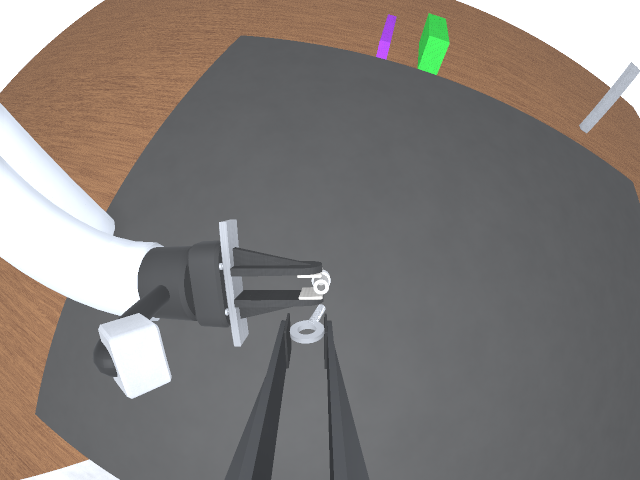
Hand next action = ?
Swing the held eye bolt's rear end 17° to the right and 9° nearer to the camera, pivoting on its tip. Shift the held eye bolt 3.2 mm nearer to the camera. Then push it straight in.
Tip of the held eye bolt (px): (321, 307)
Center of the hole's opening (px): (321, 287)
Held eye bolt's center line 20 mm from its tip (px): (310, 326)
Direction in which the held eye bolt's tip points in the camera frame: [0.30, -0.28, 0.91]
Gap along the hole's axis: 30.1 mm
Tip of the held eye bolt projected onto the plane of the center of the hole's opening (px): (321, 291)
